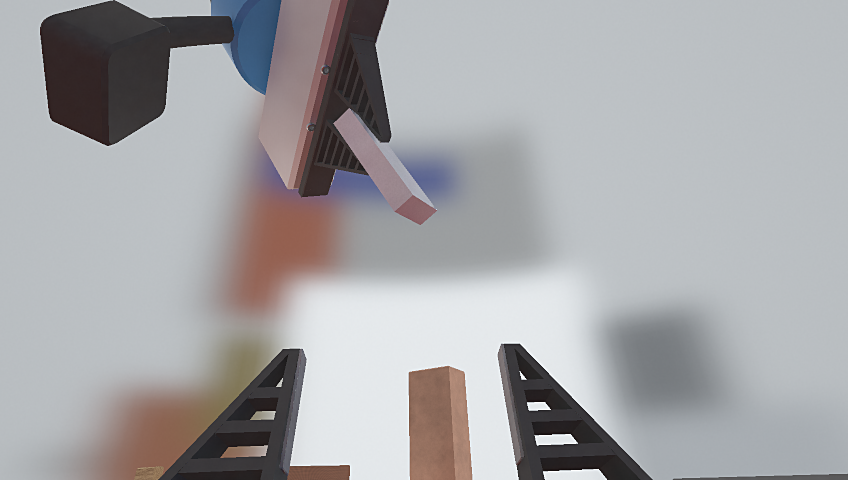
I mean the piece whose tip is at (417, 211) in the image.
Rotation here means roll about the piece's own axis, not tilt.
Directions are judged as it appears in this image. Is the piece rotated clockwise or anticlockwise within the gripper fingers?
Clockwise
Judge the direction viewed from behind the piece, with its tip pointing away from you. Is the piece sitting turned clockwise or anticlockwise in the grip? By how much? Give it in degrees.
Anticlockwise, 32°
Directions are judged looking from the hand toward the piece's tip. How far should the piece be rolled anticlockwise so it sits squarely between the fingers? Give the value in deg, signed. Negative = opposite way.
-32
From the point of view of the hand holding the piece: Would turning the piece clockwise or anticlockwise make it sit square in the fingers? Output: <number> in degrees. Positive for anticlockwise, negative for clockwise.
-32
